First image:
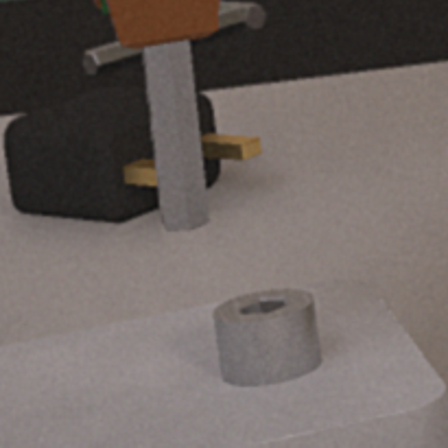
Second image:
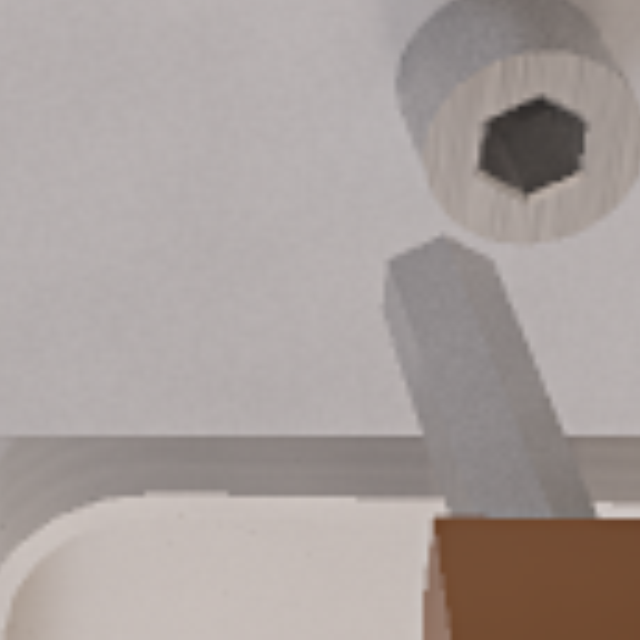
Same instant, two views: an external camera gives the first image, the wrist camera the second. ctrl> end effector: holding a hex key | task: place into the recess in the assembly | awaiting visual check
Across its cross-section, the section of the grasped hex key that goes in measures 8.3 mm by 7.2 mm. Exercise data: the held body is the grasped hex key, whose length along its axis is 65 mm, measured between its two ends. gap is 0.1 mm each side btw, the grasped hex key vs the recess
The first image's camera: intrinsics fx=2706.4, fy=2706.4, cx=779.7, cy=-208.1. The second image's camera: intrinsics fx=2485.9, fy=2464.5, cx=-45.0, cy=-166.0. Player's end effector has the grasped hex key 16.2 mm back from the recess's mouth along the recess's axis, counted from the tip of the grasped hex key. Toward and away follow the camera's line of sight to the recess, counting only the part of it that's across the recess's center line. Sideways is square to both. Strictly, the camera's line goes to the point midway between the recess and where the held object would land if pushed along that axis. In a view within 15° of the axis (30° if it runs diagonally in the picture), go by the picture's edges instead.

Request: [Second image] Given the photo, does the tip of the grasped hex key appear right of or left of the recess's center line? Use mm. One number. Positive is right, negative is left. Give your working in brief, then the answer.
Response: Leading end at (435, 280), recess at (535, 149)
Gap along the axis ≈ 16.2 mm
Pushed straight in, it lands at (390, 159)
Its miss has a component of 137.1 px left
Scale that way ≈ 13.64 px/mm
Offset = 137.1 / 13.64 = 10.1 mm
So: -10.1

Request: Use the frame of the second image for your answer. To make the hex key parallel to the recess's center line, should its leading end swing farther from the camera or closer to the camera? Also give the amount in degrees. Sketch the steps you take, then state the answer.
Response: If it were straight, the hex key would be seen about 35° from end-on
It's seen about 38° from end-on
Its tail end leans 38 - 35 = 3° farther from the camera, so its leading end points closer to the camera
So: Farther, 3 degrees

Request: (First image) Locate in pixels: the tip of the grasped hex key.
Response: (186, 224)

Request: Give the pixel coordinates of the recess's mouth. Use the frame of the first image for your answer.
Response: (263, 305)

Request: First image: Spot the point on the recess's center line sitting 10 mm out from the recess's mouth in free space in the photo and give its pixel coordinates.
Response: (255, 247)

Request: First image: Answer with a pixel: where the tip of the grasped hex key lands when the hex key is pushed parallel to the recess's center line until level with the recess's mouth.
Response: (199, 320)
